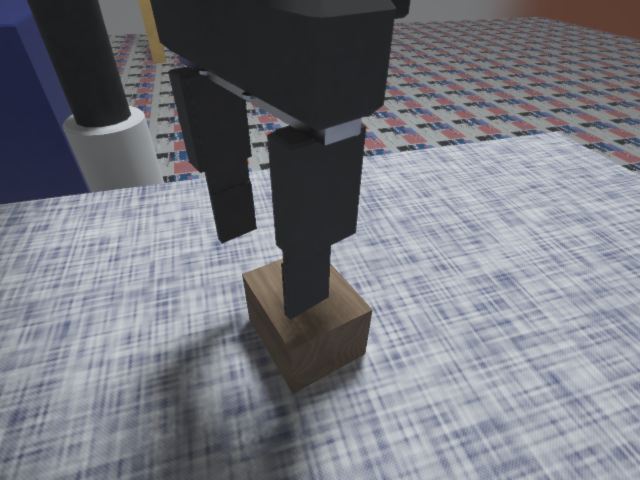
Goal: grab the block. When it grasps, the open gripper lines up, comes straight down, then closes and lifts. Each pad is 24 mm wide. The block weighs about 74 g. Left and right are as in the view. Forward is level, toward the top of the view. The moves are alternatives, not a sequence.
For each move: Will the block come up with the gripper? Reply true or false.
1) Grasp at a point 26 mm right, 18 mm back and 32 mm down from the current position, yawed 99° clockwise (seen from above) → true
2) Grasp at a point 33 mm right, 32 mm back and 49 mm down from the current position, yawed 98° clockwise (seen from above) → true
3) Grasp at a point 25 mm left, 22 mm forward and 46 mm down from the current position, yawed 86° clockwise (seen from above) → false
